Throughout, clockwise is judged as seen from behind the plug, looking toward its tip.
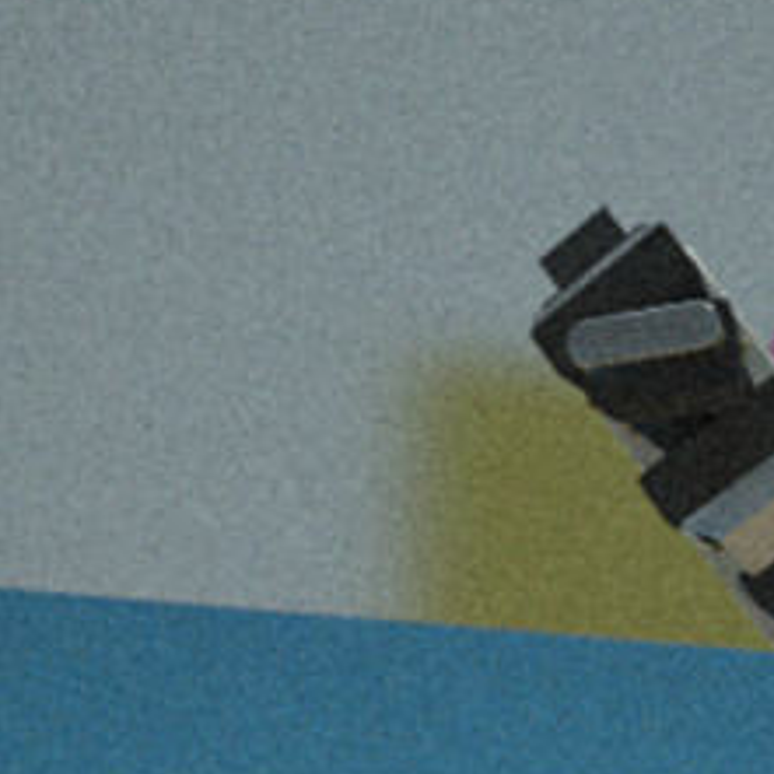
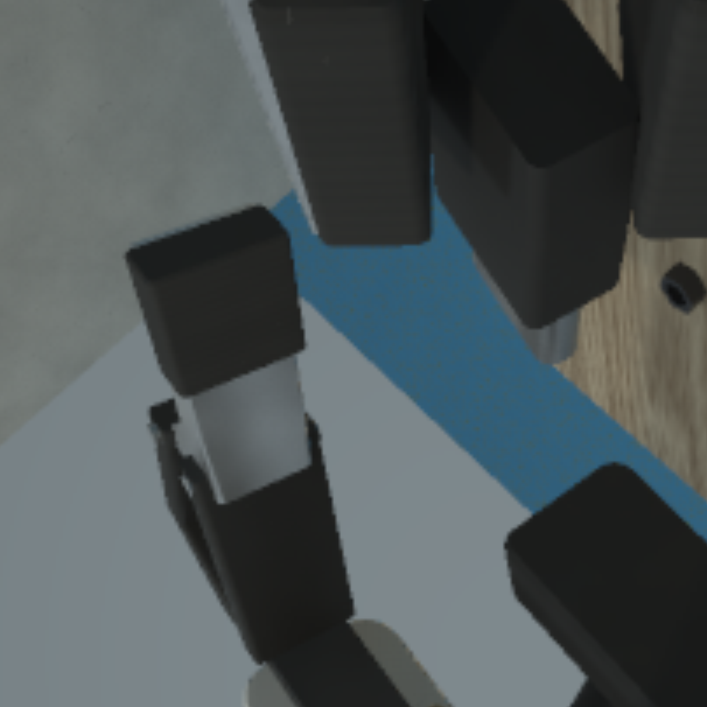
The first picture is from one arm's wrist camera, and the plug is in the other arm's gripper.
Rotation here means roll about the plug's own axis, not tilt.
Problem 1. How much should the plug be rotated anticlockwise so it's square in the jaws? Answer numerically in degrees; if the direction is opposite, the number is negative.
-29
